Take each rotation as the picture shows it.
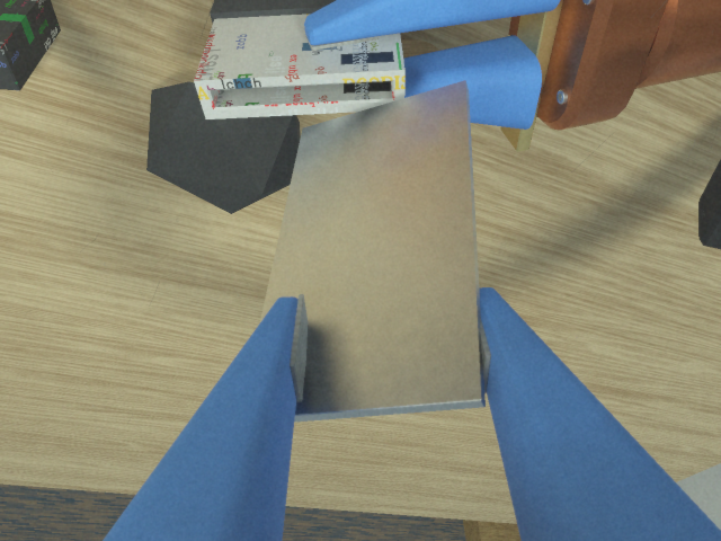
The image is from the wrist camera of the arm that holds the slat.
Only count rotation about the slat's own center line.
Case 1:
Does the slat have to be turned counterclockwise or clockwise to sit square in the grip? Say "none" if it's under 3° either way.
Clockwise

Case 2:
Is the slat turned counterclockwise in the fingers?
Yes
